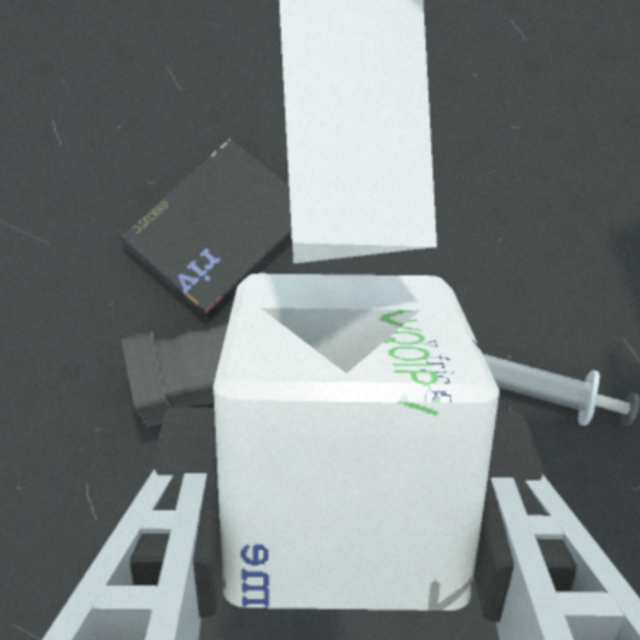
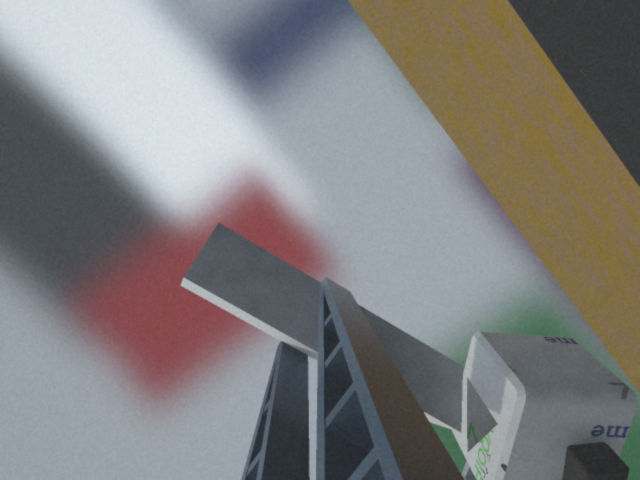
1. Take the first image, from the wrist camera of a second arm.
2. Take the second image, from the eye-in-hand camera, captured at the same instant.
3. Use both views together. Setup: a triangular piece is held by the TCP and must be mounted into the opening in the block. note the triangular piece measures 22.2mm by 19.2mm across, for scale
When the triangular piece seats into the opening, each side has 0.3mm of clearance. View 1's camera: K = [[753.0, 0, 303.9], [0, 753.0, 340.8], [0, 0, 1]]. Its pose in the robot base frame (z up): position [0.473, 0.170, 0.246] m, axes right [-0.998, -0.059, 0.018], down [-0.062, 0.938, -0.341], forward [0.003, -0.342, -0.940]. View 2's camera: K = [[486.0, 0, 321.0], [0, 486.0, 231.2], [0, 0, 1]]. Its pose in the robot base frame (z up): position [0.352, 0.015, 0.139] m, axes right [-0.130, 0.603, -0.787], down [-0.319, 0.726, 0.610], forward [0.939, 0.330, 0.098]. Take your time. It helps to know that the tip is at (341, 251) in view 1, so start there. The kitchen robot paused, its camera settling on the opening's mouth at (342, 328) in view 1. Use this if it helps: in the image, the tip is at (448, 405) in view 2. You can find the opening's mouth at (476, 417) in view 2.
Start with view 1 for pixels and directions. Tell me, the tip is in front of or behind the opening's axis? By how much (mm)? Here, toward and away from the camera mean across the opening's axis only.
3.5 mm behind

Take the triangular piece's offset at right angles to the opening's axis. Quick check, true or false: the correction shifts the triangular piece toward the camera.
True

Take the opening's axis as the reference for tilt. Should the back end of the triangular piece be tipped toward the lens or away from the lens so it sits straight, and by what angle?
Toward the lens, 25°

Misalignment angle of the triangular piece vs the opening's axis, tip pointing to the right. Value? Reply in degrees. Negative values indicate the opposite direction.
5

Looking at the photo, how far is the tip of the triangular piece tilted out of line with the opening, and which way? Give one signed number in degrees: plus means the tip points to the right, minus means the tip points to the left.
5°

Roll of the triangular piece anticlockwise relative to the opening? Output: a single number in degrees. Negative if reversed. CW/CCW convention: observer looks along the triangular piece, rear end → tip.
-29
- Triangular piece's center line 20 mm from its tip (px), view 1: (333, 103)
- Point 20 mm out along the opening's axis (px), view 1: (347, 181)
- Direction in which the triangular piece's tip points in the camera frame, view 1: [0.05, 1.00, -0.01]
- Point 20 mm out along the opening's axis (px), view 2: (413, 414)
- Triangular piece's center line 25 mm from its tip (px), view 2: (380, 366)
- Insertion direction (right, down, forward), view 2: [0.99, 0.09, 0.12]
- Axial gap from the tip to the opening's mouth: 9.7 mm
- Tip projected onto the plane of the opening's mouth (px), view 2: (478, 406)
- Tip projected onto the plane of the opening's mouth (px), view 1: (338, 317)

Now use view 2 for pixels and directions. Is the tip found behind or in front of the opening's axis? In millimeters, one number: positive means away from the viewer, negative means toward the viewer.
-1.8

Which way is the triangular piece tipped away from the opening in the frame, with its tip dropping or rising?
dropping

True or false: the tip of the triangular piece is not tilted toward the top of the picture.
True
